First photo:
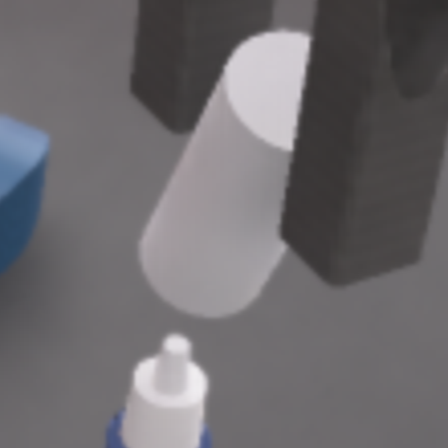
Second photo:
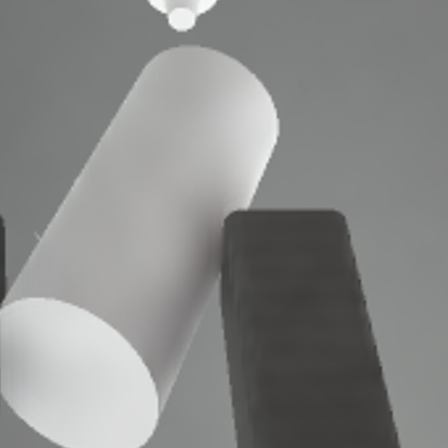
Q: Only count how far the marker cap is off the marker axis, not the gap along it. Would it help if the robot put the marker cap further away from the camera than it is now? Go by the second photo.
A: No
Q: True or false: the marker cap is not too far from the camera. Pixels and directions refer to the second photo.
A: False
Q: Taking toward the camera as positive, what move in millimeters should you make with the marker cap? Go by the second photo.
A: 3.4 mm
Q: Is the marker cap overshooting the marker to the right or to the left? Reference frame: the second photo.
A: right
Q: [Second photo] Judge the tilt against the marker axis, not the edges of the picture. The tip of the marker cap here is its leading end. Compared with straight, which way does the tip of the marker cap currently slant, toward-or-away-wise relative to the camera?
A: Away from the camera
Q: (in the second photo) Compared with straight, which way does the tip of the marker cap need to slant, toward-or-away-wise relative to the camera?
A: Toward the camera
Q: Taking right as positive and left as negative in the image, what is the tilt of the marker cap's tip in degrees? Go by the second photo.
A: 19°
